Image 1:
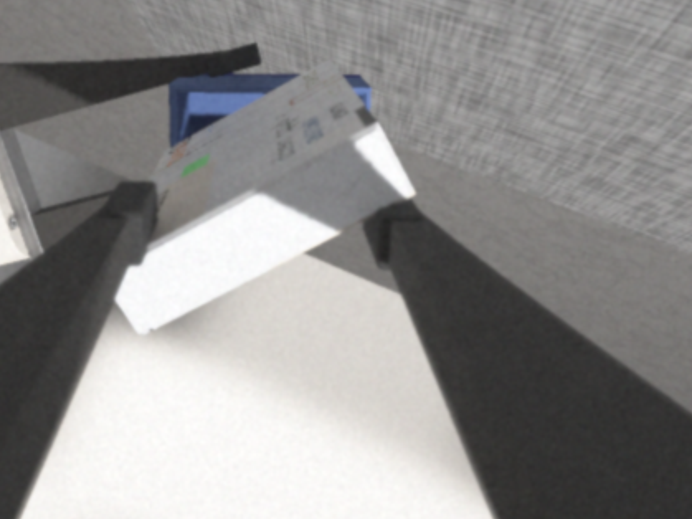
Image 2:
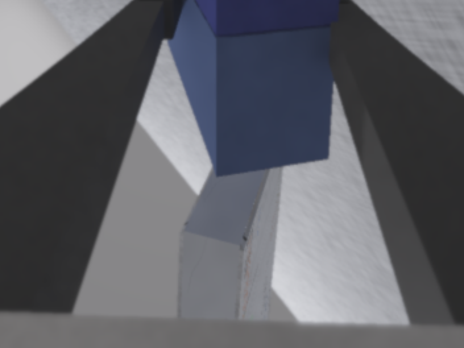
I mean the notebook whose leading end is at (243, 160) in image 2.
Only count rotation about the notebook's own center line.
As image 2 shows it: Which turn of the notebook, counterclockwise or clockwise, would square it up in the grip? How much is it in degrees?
Counterclockwise, 30 degrees
